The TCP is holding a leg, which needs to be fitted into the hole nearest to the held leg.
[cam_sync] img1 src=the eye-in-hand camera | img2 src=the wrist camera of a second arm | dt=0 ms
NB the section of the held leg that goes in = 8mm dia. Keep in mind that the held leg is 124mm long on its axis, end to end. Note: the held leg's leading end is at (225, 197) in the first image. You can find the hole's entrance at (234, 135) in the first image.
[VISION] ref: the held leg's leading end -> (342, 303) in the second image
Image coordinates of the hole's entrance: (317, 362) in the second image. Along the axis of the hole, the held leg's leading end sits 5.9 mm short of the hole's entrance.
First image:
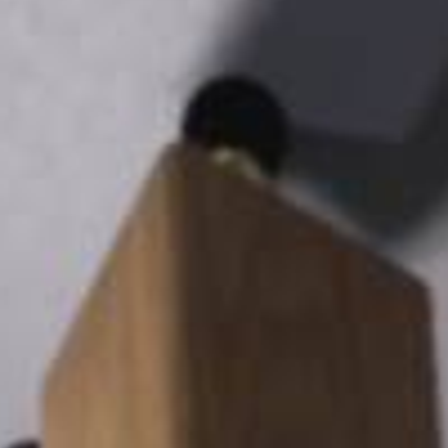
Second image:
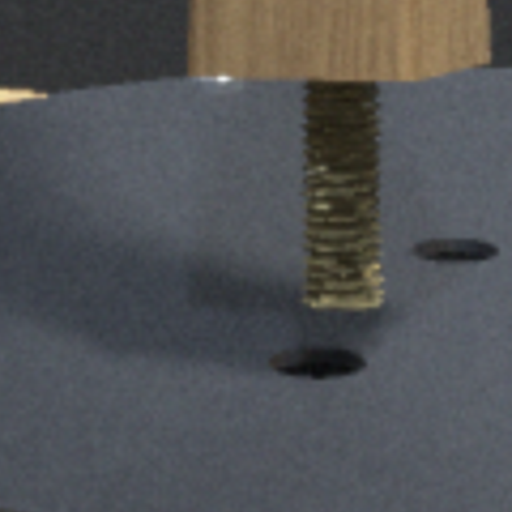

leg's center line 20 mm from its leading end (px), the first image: (231, 328)
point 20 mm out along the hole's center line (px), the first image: (203, 254)
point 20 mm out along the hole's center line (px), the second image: (318, 162)
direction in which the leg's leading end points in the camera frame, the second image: [0.02, 0.98, 0.19]
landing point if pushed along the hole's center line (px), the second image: (342, 361)
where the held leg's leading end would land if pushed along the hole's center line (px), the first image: (234, 164)

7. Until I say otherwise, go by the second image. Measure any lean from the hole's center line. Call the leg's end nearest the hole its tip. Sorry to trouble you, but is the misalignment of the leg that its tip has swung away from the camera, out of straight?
No

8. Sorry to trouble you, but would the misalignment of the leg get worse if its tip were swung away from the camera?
No

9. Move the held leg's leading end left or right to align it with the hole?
left

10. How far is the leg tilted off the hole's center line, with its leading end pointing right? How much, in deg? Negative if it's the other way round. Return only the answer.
1
